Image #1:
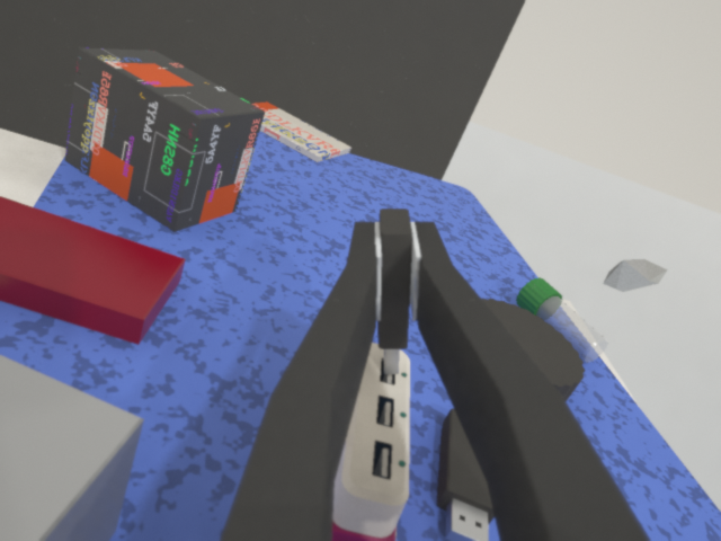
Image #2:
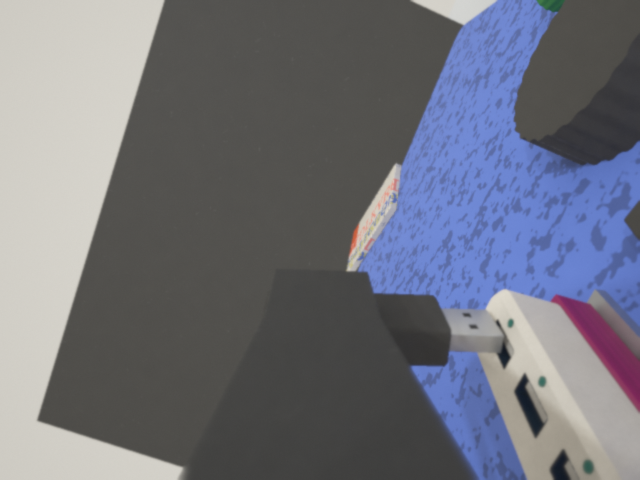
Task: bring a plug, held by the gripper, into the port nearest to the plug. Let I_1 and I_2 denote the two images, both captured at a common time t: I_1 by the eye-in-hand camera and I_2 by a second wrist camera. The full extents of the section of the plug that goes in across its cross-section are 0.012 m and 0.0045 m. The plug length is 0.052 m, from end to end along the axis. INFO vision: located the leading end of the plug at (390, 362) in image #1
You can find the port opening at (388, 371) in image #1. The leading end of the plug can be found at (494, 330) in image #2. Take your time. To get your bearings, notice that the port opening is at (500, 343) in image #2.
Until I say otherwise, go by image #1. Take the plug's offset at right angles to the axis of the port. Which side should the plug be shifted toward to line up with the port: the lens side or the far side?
the lens side
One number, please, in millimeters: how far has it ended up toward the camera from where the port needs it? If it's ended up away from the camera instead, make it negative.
-3.8 mm
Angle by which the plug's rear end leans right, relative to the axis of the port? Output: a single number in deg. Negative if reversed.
-14
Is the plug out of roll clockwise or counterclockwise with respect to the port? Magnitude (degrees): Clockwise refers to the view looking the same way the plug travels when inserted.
Counterclockwise, 5 degrees
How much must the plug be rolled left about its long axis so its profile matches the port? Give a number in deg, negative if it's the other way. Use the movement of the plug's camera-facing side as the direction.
5
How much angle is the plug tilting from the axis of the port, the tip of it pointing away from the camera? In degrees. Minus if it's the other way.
5
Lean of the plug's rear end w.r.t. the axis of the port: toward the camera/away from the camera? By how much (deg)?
Toward, 5 degrees
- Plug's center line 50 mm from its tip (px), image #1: (395, 225)
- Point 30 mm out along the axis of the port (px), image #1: (415, 295)
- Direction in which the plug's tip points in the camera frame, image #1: [0.00, 0.87, 0.50]
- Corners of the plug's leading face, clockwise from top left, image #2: (487, 309), (504, 335), (501, 353), (484, 326)
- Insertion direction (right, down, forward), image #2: [0.96, 0.27, 0.08]
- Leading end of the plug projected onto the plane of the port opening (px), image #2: (497, 331)
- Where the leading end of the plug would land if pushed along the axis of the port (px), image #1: (390, 364)
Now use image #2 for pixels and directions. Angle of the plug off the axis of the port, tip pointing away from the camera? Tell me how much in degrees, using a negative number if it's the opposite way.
-5
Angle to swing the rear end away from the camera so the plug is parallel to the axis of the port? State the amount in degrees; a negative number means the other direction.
-5
